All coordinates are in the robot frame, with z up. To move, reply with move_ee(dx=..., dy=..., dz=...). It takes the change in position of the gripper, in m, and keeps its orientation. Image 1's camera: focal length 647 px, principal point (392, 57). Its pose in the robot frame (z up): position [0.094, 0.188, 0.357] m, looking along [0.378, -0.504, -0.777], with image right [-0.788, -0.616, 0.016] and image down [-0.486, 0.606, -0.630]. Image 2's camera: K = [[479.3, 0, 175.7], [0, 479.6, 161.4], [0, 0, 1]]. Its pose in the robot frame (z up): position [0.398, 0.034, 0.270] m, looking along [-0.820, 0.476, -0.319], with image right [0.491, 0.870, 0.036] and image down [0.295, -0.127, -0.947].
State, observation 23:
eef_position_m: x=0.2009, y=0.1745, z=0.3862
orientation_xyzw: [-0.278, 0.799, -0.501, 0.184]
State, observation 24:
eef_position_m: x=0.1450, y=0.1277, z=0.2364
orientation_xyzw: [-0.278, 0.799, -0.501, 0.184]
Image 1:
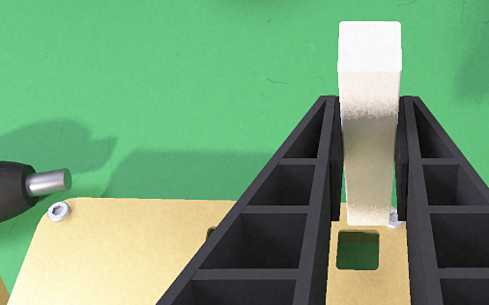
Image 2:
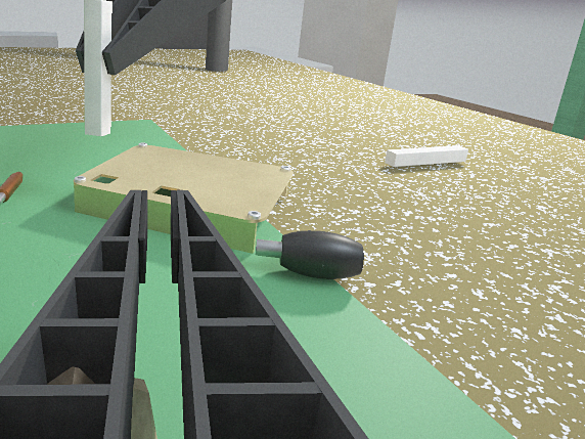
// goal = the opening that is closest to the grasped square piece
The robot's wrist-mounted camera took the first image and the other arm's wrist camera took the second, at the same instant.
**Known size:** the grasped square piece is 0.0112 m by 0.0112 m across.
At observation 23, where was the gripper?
x=0.2009, y=0.1745, z=0.3862
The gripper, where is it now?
x=0.1450, y=0.1277, z=0.2364
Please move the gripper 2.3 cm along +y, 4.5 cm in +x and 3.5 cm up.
move_ee(dx=0.0450, dy=0.0230, dz=0.0350)
